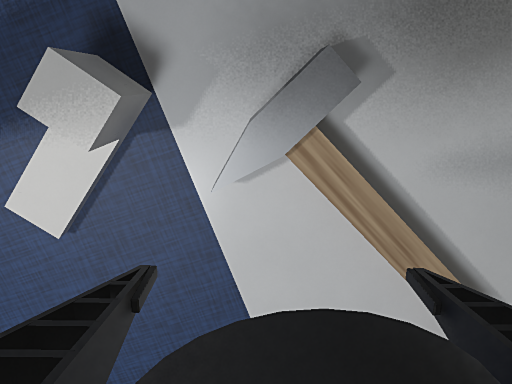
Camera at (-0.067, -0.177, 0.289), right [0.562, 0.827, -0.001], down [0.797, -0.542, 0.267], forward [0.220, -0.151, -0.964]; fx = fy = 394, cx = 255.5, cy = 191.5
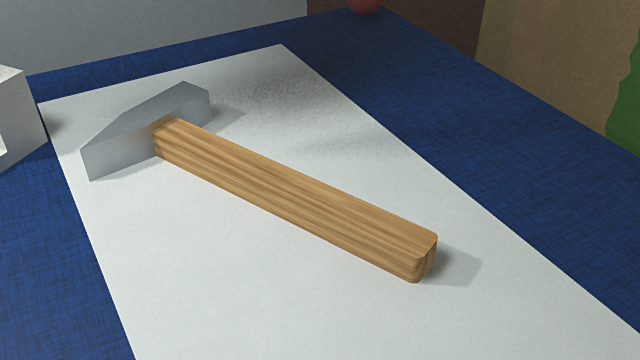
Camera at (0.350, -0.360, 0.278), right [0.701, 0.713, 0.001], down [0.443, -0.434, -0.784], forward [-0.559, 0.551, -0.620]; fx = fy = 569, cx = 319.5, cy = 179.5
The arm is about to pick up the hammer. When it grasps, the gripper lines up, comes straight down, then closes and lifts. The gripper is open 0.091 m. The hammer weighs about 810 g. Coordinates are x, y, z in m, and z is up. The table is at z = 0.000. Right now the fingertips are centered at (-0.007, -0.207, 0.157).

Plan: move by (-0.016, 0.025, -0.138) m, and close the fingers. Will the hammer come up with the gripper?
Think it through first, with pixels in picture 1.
Open fingertips: (219, 141) and (352, 143)
Their height above the table: 0.019 m
Way in: clear.
The fingers overlap it by 0.012 m from their tips.
They meet a corner or a slope.
That's too steep for friction to hold.
Answer: No

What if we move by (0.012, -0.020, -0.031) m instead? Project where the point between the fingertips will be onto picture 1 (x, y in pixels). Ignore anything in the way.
(255, 282)

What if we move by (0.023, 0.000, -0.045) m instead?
(302, 265)
